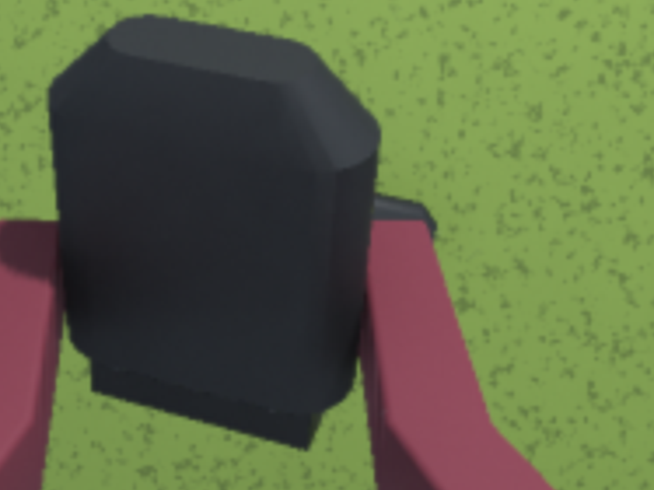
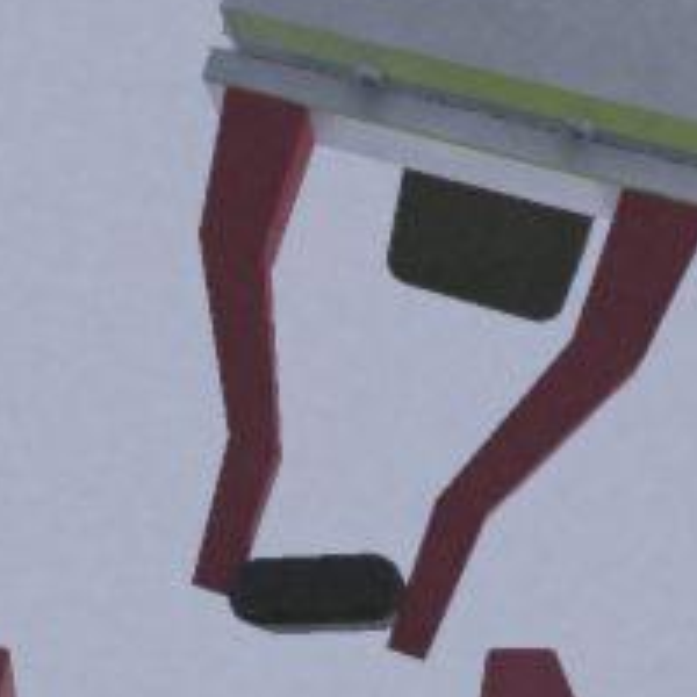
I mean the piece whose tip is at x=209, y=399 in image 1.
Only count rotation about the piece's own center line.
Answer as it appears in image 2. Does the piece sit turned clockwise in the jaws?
no

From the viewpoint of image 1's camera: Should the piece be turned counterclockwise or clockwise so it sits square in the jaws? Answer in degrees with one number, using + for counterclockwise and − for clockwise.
20

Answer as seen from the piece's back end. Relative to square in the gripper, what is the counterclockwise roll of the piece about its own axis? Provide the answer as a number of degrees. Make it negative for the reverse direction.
-20

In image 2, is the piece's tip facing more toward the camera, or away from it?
toward
